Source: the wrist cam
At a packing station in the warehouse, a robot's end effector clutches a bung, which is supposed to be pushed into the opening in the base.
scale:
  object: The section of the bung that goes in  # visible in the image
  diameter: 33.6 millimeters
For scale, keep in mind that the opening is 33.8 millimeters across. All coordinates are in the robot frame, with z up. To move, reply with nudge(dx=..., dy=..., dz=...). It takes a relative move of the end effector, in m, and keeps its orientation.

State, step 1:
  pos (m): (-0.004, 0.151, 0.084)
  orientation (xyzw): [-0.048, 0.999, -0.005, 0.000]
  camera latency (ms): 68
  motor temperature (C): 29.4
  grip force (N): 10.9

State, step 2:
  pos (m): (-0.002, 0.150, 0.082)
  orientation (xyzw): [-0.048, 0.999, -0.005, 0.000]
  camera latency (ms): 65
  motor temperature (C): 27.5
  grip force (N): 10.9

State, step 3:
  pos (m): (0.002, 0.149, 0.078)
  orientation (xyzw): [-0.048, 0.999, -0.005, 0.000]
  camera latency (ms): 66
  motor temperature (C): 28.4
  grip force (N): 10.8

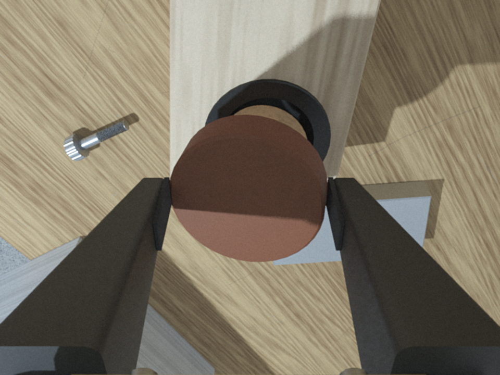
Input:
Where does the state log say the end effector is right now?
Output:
(0.002, 0.149, 0.078)
